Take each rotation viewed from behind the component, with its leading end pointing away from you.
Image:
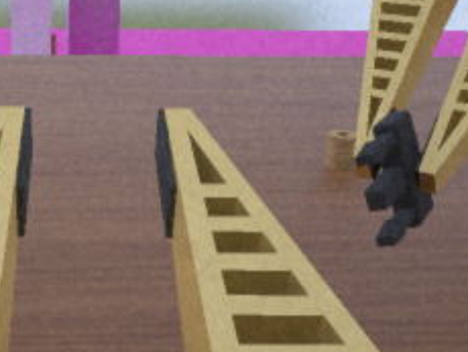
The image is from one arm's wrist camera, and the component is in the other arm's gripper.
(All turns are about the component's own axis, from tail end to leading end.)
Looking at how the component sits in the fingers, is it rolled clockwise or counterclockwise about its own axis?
Clockwise
